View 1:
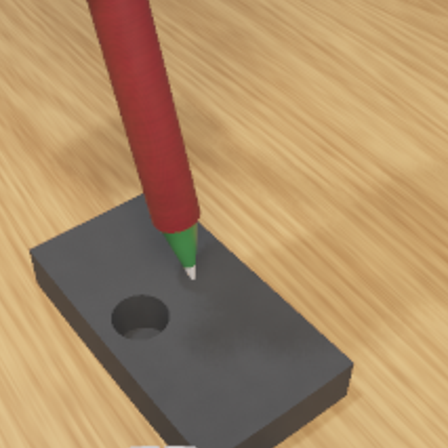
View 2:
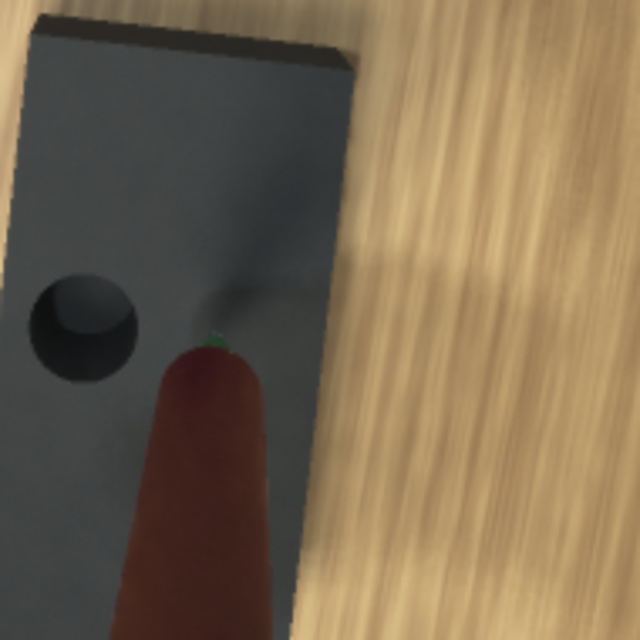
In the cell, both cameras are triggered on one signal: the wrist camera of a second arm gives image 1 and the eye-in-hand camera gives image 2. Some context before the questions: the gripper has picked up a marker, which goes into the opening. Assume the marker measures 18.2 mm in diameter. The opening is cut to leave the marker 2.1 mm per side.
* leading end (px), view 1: [192, 278]
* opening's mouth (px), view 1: [140, 317]
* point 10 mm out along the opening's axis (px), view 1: [138, 300]
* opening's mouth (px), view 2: [83, 328]
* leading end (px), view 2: [216, 335]
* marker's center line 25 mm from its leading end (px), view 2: [212, 383]
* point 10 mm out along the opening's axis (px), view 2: [80, 352]
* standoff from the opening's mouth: 2 mm
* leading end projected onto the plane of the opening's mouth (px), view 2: [215, 331]
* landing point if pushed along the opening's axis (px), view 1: [192, 281]
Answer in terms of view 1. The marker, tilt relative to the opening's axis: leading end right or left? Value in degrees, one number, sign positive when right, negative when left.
9
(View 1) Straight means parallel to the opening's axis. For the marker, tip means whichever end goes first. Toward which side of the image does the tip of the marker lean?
Right
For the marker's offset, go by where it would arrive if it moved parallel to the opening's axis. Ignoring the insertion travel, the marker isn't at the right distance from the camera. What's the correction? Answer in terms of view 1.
Bring it closer to the camera.
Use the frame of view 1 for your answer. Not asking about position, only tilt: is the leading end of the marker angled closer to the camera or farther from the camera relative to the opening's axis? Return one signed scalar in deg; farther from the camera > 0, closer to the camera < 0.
-3
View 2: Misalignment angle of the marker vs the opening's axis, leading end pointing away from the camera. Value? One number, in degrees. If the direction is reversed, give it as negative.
8
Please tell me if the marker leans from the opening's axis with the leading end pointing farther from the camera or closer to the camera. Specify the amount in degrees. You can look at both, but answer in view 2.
8° farther
